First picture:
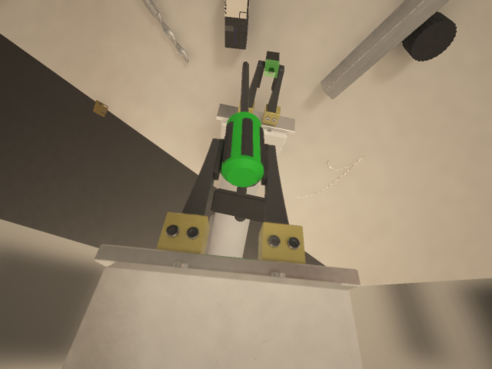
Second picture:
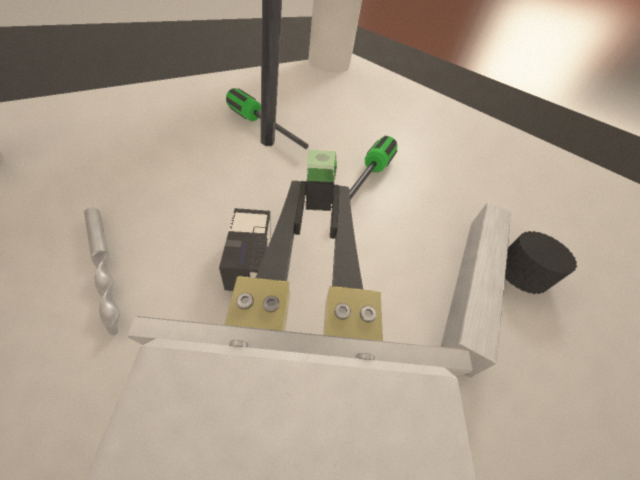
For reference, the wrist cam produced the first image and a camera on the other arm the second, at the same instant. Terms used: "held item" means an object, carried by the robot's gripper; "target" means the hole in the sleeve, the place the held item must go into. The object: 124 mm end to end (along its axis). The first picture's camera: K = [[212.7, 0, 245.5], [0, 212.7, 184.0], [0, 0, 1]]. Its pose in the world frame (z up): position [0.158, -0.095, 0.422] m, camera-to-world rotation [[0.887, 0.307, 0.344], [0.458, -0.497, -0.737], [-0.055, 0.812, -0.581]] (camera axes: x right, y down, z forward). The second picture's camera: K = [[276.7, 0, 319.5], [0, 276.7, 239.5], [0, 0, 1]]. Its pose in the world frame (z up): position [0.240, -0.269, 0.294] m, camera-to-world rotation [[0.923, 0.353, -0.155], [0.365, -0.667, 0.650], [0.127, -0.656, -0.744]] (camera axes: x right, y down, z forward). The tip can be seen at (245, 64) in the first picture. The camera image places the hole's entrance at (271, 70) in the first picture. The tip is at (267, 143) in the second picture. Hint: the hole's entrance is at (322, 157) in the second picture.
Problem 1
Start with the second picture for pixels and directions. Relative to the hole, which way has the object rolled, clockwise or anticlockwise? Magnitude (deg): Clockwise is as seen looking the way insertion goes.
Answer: Hard to tell from this view: probably between 10.0° anticlockwise and 40.0° anticlockwise. A closer look or another angle would help.
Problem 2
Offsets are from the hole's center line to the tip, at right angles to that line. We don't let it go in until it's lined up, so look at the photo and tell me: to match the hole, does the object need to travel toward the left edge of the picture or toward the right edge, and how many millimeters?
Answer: Toward the right edge, 22 mm
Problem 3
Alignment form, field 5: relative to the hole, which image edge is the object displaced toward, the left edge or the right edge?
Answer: Left edge
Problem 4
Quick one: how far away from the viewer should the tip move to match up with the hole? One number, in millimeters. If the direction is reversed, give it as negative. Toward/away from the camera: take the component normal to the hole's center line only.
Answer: -4
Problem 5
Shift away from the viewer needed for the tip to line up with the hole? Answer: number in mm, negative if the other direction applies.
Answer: -4
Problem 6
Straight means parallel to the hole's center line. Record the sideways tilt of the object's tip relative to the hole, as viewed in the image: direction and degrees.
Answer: Left, 5.2°
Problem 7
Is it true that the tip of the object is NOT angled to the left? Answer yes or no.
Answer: no
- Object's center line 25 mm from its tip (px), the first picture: (245, 79)
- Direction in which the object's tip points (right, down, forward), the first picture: [0.01, -0.80, 0.60]
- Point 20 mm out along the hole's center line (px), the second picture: (326, 108)
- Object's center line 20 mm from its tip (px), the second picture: (269, 91)
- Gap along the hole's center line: 3 mm
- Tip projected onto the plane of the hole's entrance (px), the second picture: (267, 149)
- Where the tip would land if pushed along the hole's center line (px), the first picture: (246, 63)
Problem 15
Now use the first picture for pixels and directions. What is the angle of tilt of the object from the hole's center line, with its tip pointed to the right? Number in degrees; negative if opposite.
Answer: -5.2
